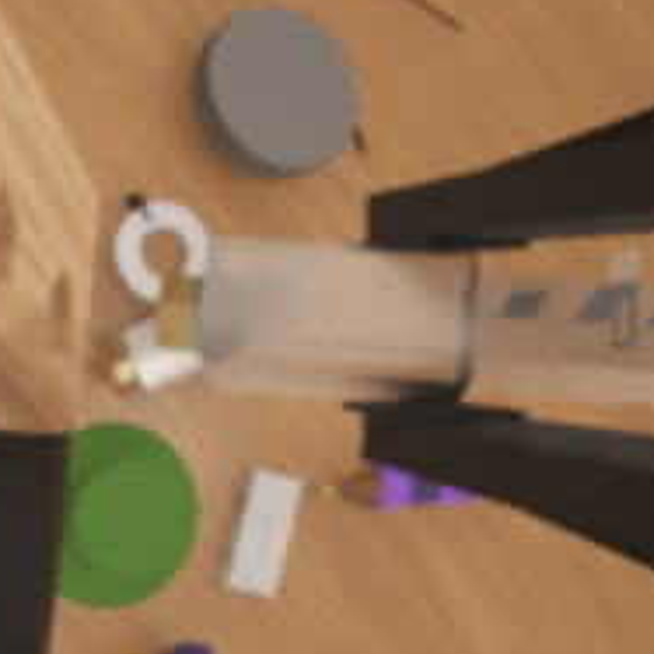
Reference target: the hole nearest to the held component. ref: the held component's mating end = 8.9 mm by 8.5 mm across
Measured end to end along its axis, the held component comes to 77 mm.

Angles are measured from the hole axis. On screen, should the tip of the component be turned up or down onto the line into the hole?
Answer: down
